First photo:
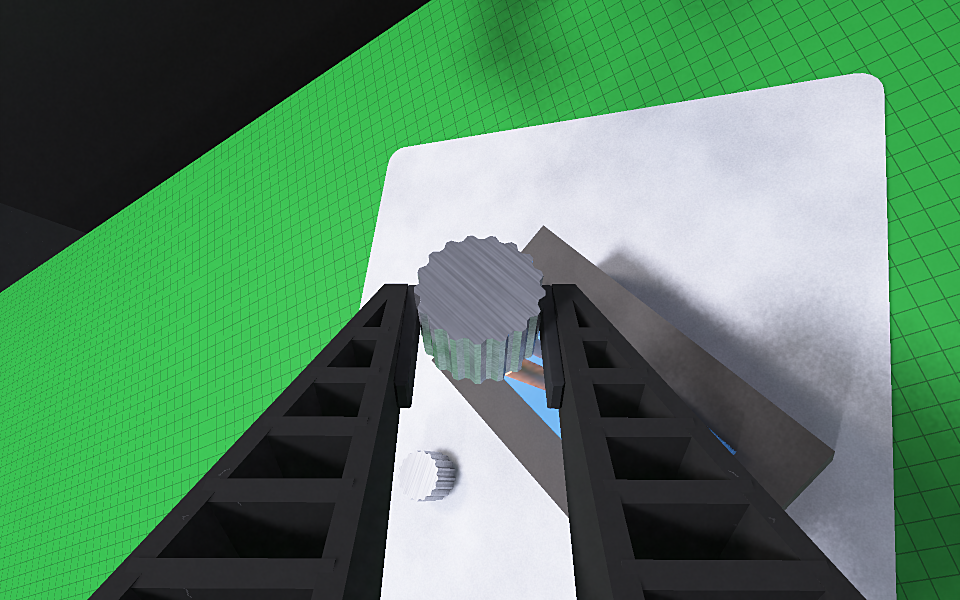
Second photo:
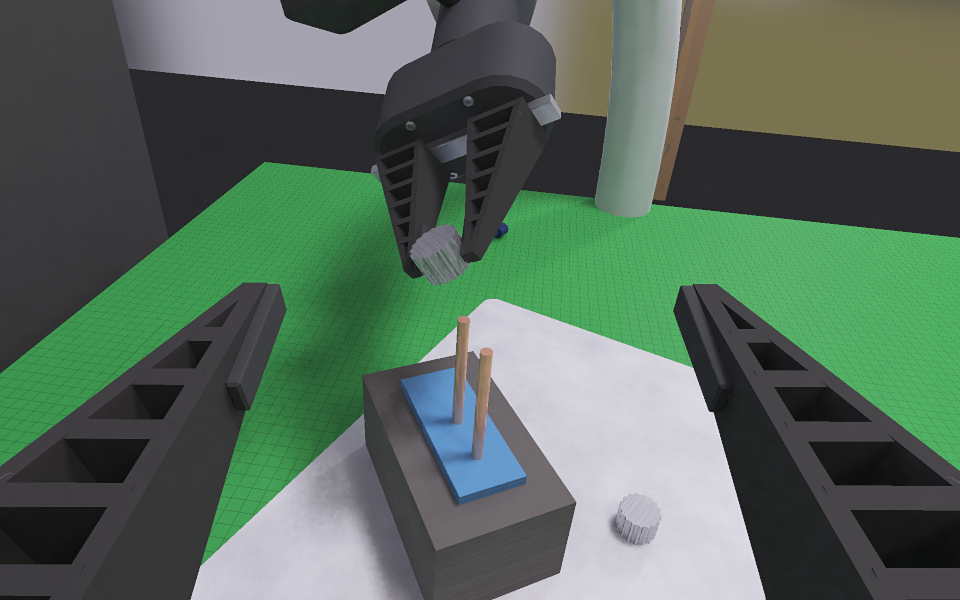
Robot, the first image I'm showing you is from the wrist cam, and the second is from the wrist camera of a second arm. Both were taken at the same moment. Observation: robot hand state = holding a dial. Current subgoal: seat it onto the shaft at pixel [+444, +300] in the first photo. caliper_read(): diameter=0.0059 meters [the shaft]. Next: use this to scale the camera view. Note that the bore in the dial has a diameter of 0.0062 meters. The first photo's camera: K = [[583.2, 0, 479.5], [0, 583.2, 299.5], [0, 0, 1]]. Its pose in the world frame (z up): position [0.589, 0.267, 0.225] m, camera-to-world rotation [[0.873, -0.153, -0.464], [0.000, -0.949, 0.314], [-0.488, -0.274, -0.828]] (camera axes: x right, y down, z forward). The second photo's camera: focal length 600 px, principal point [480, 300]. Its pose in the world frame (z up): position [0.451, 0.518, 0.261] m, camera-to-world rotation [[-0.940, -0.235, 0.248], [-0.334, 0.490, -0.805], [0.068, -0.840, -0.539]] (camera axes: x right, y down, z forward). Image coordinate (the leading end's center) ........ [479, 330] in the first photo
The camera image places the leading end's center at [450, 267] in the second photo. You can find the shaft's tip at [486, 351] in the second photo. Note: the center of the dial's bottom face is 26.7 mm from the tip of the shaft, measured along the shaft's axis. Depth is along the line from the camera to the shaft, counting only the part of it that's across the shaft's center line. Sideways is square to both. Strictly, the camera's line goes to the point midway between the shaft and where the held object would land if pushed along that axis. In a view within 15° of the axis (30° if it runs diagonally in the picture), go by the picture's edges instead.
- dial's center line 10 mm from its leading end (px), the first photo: [479, 303]

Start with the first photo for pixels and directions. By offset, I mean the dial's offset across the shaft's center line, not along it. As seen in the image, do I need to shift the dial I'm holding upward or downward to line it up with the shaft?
upward

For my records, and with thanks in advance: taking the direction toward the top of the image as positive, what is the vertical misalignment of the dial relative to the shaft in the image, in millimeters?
-2.6 mm
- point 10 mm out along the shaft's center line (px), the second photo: [488, 333]

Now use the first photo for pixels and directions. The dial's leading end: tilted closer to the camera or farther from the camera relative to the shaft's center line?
farther

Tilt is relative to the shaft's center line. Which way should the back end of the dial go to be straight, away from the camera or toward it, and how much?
Away from the camera, 18 degrees.

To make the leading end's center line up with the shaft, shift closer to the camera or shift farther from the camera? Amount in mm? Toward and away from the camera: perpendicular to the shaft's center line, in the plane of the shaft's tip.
31.3 mm farther

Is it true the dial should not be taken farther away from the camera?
No
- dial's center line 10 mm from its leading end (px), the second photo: [438, 251]
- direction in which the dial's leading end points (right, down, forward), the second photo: [0.47, 0.70, 0.54]
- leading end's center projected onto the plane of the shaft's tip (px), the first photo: [534, 356]
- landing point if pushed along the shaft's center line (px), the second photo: [447, 316]
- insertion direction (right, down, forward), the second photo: [-0.07, 0.84, 0.54]

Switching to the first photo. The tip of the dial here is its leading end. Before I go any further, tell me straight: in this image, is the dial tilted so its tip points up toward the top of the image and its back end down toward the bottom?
No

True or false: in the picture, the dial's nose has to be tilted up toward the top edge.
True
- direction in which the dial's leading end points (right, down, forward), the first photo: [0.00, 0.54, 0.84]
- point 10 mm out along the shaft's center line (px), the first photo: [423, 289]
